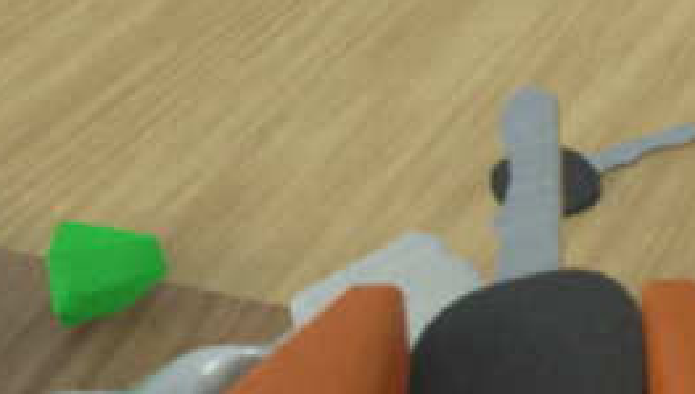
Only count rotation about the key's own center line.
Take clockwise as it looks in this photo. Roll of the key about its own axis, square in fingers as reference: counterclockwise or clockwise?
counterclockwise
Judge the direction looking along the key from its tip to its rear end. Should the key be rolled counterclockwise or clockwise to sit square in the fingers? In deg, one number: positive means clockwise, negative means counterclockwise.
-18
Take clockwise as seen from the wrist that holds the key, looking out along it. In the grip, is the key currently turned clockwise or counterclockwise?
counterclockwise
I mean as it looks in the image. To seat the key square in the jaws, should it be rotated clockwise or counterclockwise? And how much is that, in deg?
clockwise, 18°
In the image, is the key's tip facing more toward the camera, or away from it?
away
